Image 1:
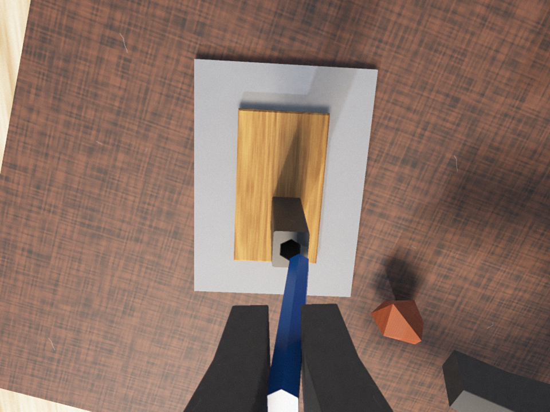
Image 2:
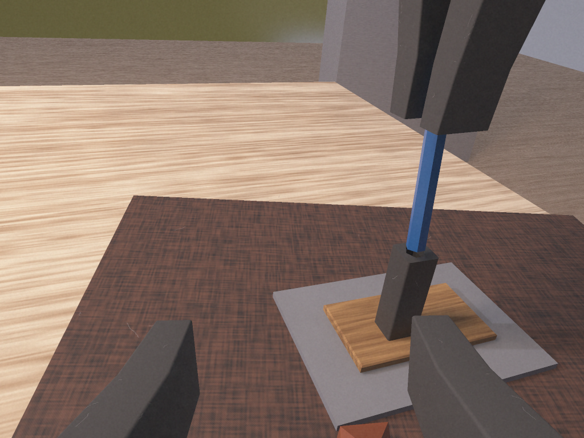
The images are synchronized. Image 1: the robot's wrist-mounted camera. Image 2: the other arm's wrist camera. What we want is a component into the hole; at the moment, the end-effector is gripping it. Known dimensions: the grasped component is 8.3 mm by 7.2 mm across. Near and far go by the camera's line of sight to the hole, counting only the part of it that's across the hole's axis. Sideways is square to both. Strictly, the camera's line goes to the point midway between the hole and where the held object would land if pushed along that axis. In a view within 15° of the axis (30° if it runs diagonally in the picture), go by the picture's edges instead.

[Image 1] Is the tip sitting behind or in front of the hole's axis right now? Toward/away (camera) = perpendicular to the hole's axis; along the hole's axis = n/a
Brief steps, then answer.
Image 1: tip at (299, 263), hole at (290, 249)
Image 2: tip at (415, 247), hole at (415, 251)
Let g be the gap along the axis, d the offset away from image 1's camera, and s the offset to the right in image 1
s ≈ 2.6 mm
In image 1 it looks 5.6 mm out along the axis: 0.41 g + 0.91 d - 0.02 s = 5.6
In image 2 it looks 1.5 mm out along the axis: 0.85 g - 0.42 d - 0.32 s = 1.5
Solving: g = 4.8 mm, d = 4.1 mm
Final answer: Behind
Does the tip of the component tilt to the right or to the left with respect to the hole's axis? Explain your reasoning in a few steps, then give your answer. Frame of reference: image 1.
Tip at (299, 263)
50 mm back along its center line: (289, 339)
If it were straight, that would be at (312, 341)
The difference has a component of 22.1 px to the left
At about 3.61 px/mm, that's 22.1 / 3.61 = 6.1 mm
Its back end leans asin(6.1 / 50) = 7° that way, so its tip points to the right
Final answer: Right
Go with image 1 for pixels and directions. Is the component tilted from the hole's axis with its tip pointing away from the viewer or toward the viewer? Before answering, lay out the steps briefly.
If it were straight, the component would be seen about 26° from end-on
It's seen about 25° from end-on
Its back end leans 26 - 25 = 1° toward the viewer, so its tip points away from the viewer
Final answer: Away
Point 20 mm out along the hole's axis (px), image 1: (293, 273)
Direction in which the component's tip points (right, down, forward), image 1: [0.10, -0.30, 0.95]
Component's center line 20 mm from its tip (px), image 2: (423, 203)
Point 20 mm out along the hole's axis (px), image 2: (426, 211)
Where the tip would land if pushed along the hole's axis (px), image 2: (412, 256)
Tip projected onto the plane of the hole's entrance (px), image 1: (298, 258)
